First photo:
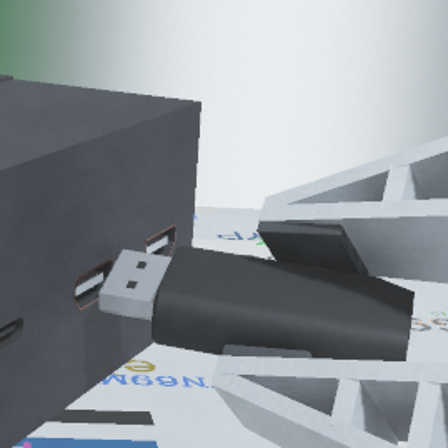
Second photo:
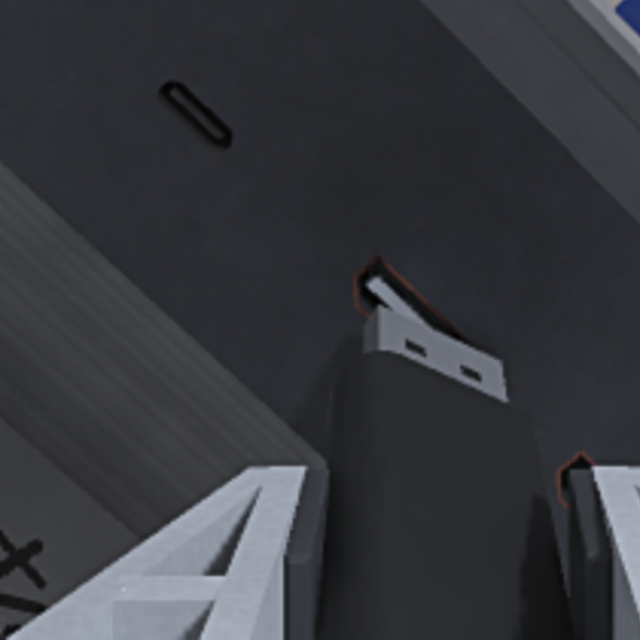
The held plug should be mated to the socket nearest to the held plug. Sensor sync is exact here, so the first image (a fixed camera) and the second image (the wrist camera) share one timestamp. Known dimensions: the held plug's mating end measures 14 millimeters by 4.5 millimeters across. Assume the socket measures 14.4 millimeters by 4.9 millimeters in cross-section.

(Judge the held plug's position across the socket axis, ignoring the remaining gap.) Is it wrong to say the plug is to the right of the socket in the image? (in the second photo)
No
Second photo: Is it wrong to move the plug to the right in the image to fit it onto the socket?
Yes
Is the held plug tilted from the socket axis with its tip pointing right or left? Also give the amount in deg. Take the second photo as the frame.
4° left
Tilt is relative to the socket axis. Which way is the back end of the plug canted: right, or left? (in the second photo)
It's canted right.
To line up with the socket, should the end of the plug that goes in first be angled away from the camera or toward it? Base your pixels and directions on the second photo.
away
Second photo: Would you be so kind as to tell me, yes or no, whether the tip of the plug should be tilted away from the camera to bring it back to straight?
Yes
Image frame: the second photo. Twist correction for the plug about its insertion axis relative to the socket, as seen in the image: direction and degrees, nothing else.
clockwise 15°
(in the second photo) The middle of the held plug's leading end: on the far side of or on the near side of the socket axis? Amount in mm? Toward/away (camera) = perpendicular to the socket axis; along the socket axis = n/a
2 mm to the far side
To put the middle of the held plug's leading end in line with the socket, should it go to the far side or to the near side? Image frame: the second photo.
near side
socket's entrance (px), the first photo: (93, 285)
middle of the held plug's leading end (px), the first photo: (109, 282)
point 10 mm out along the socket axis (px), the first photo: (154, 295)
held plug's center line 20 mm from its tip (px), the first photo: (235, 304)
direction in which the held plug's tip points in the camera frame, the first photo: [-0.96, -0.11, 0.26]
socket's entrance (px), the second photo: (411, 322)
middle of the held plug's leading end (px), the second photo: (428, 348)
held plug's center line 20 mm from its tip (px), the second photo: (441, 507)
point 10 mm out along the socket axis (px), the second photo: (407, 381)
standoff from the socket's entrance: 2 mm
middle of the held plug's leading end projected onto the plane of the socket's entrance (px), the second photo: (429, 339)
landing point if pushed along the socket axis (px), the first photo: (100, 281)
